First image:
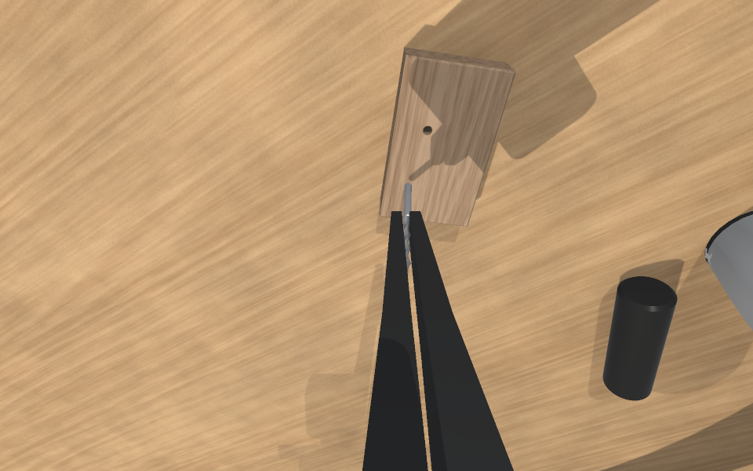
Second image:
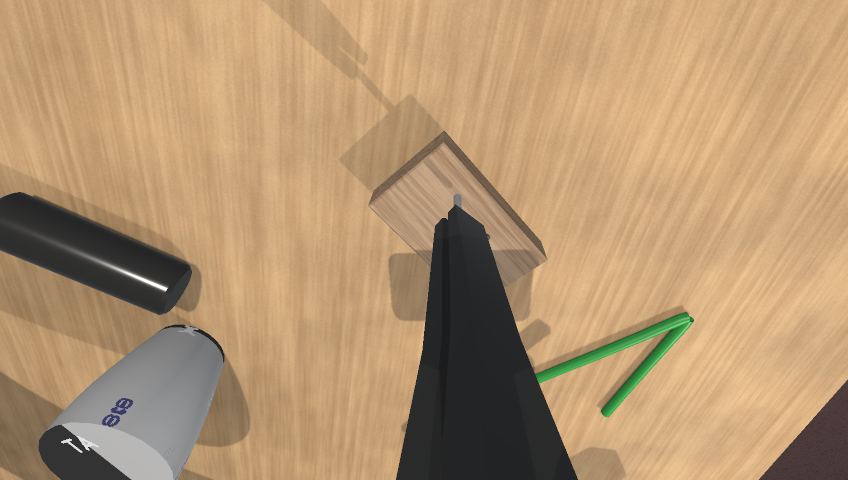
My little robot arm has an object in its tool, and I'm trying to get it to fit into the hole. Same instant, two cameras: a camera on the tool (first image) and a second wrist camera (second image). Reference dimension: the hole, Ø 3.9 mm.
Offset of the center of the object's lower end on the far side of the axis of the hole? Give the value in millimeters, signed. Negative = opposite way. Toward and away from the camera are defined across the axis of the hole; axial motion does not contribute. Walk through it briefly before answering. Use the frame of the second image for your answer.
The second image: leading end at (457, 197), hole at (485, 237)
The first image: leading end at (408, 185), hole at (427, 130)
Let g be the gap along the axis, d the offset away from the second image's camera, and s the offset to the right in the second image
s ≈ -10.5 mm
In the second image it looks -18.3 mm out along the axis: 0.5 g + 0.87 d + 0.05 s = -18.3
In the first image it looks 20.6 mm out along the axis: 0.35 g - 0.47 d - 0.81 s = 20.6
Solving: g = 4.0 mm, d = -22.7 mm
Answer: -22.7
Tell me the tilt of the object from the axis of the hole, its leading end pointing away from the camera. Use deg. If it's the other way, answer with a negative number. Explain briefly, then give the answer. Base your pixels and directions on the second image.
If it were straight, the object would be seen about 24° from end-on
It's seen about 20° from end-on
Its rear end leans 24 - 20 = 4° toward the camera, so its leading end points away from the camera
Answer: 4
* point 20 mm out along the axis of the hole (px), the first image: (432, 148)
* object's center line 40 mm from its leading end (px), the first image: (406, 240)
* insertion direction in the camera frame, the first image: [0.01, -0.56, 0.83]
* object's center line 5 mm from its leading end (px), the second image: (457, 201)
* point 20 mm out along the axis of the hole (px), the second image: (488, 261)
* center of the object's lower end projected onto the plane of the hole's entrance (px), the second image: (457, 193)
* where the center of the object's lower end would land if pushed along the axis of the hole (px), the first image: (407, 181)
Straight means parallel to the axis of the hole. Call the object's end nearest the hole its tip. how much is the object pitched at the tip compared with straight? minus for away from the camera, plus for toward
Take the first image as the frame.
+3°
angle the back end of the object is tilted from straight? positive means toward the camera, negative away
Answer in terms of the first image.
-3°
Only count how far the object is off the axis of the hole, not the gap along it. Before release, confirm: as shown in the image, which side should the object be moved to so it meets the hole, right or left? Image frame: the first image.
Right
